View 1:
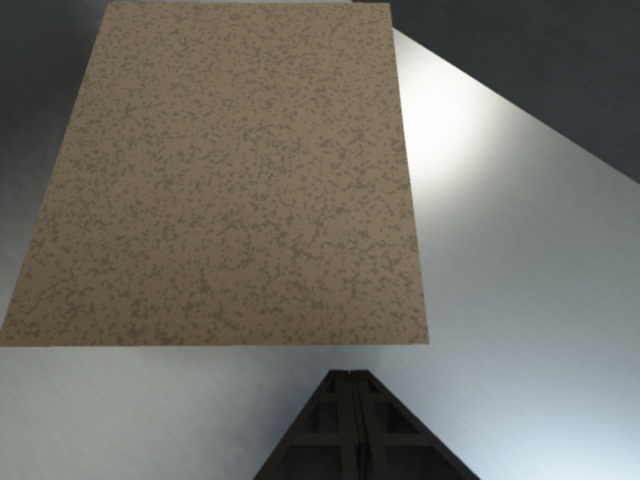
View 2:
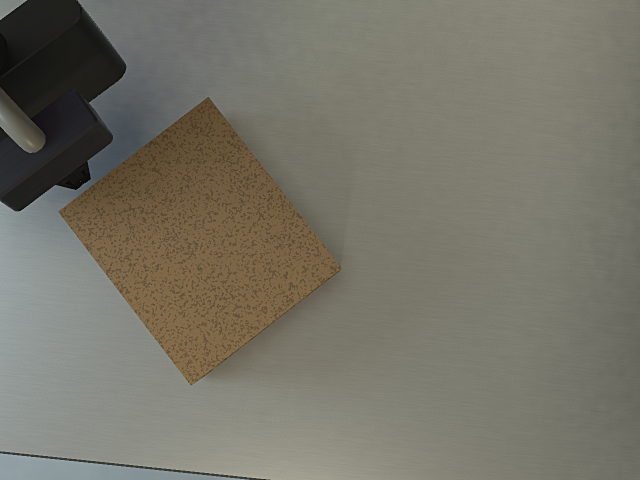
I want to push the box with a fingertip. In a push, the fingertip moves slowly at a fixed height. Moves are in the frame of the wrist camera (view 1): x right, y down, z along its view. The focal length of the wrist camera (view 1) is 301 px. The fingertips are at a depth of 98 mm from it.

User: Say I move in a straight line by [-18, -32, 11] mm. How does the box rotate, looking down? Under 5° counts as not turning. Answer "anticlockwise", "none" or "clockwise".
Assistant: none

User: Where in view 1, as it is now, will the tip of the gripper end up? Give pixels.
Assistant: [296, 285]

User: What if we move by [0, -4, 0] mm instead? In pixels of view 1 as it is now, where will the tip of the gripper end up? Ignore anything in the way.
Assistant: [348, 375]

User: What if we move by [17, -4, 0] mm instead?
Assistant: [401, 375]

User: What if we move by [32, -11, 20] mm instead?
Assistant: [424, 337]

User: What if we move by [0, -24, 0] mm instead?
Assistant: [348, 316]

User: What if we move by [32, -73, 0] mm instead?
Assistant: [446, 164]
